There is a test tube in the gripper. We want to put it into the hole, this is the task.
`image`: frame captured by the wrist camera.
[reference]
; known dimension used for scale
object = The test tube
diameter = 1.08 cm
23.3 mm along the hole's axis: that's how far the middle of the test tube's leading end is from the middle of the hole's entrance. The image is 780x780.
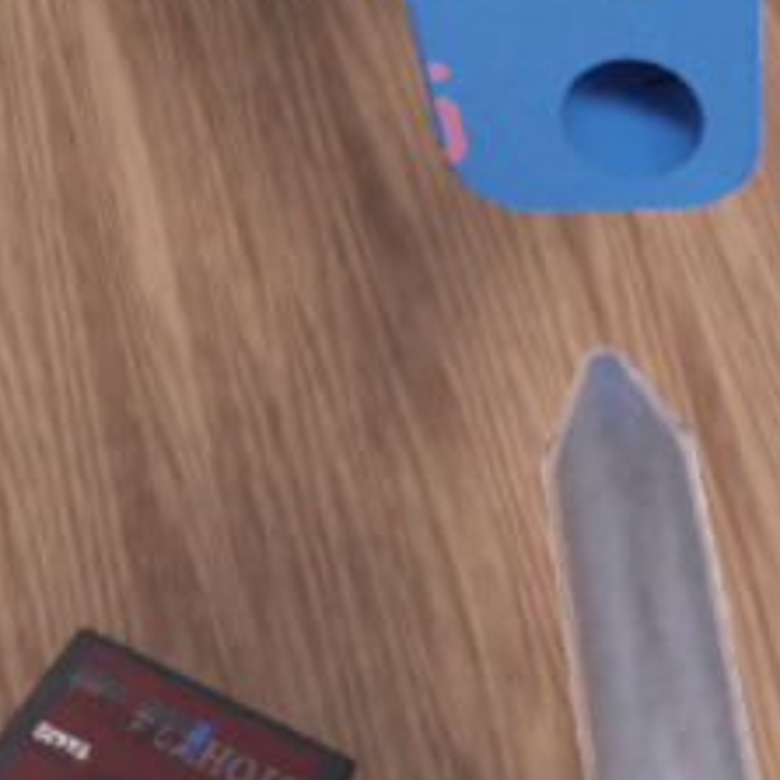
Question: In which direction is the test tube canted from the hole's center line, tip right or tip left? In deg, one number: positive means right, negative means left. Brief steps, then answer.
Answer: Tip at [602, 357]
30 mm back along its center line: [659, 705]
If it were straight, that would be at [582, 712]
The difference has a component of 75.7 px right
At about 15.71 px/mm, that's 75.7 / 15.71 = 4.8 mm
Its rear end leans asin(4.8 / 30) = 9° that way, so its tip points left
=> -9

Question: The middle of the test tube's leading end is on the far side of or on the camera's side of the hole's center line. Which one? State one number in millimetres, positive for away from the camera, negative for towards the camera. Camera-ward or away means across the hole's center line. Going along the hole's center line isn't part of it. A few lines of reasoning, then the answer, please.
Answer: Tip at [602, 357], hole at [632, 121]
Gap along the axis ≈ 23.3 mm
Pushed straight in, it lands at [613, 136]
Its miss has a component of 16.8 px away from the camera
Scale that way ≈ 10.48 px/mm
Offset = 16.8 / 10.48 = 1.6 mm
=> 1.6

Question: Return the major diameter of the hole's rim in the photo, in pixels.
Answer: 145

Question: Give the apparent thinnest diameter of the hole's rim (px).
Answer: 119

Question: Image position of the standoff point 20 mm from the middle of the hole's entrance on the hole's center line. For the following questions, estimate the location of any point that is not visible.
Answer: [624, 309]

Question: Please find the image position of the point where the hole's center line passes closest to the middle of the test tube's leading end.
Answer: [622, 343]

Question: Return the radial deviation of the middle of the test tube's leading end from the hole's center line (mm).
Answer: 2.1
